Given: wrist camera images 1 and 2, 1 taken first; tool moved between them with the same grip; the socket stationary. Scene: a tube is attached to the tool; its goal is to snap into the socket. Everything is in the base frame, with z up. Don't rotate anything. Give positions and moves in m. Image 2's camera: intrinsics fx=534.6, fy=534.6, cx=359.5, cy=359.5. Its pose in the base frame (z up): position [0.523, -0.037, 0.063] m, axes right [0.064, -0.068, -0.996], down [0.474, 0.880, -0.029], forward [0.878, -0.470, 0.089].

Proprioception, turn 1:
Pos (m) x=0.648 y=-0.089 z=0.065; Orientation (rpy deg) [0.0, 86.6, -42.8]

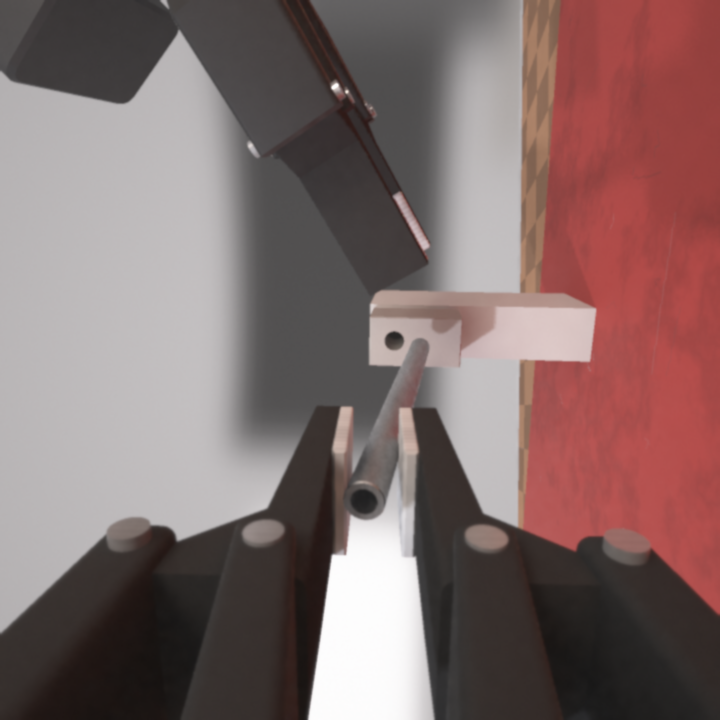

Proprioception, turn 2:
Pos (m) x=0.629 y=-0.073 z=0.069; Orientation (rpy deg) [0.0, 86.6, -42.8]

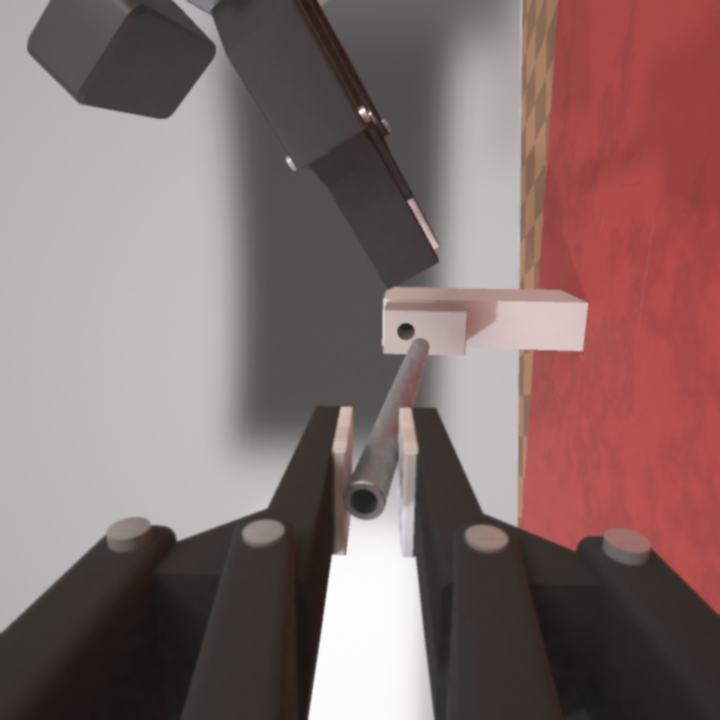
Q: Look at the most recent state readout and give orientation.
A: [0.0, 86.6, -42.8]
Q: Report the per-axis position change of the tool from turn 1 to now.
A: x=-0.019 y=0.016 z=0.004
